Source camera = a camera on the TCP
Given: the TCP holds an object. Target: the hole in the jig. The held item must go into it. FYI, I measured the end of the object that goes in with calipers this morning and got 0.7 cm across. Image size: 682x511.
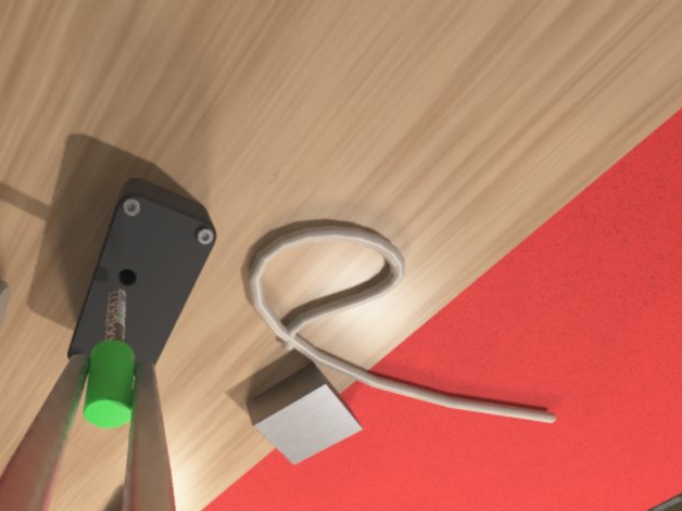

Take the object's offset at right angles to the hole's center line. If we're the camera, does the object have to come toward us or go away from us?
toward us
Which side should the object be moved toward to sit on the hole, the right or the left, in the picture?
right
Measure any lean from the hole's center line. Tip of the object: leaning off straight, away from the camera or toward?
Toward
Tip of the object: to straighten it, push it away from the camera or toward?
Away
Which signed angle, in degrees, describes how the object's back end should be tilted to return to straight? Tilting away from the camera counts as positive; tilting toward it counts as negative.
-8°
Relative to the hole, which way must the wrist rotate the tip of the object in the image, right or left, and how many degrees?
Right, 2 degrees
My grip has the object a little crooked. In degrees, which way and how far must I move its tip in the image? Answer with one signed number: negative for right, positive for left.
-2°
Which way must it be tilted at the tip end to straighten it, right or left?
right
